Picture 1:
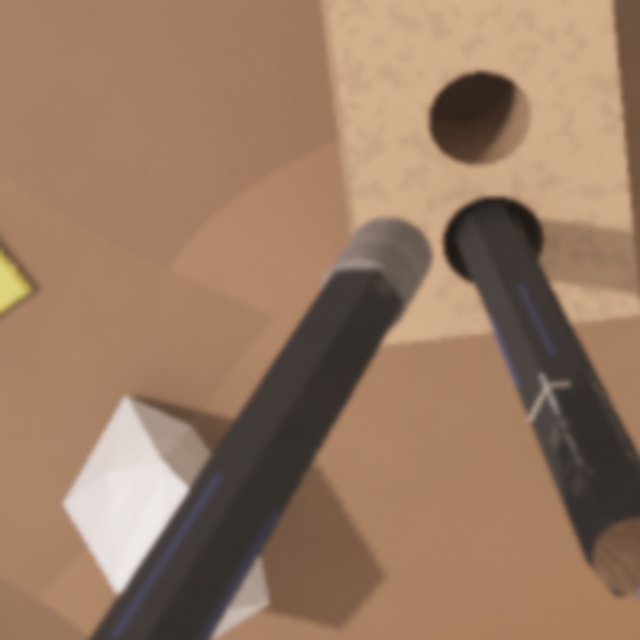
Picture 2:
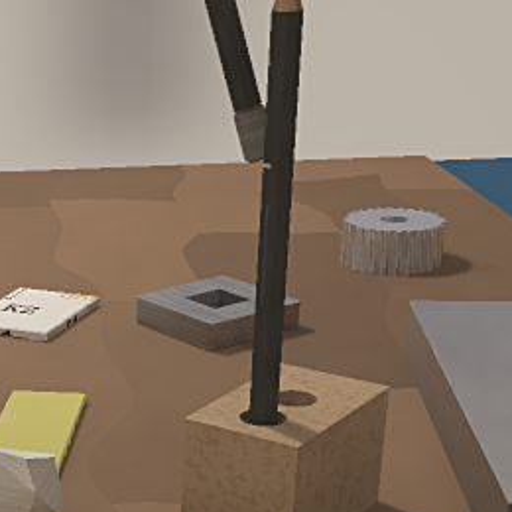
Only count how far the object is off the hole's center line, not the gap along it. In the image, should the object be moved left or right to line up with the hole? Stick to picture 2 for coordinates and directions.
Right
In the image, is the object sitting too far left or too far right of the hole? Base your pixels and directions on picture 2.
Left
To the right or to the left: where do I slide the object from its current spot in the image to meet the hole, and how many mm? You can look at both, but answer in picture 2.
To the right, 11.1 mm
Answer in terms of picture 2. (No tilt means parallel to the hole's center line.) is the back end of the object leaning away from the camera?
yes
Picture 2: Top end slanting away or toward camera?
away
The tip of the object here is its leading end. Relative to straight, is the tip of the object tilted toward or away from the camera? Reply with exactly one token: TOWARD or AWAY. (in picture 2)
TOWARD
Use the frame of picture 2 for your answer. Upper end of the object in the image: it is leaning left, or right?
left
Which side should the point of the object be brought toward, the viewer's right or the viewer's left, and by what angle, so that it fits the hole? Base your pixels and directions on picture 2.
The viewer's left, 17°
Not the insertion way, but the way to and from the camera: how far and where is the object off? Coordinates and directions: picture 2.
8.2 mm too far from the camera
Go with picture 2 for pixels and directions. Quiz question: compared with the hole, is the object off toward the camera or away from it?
Away from it
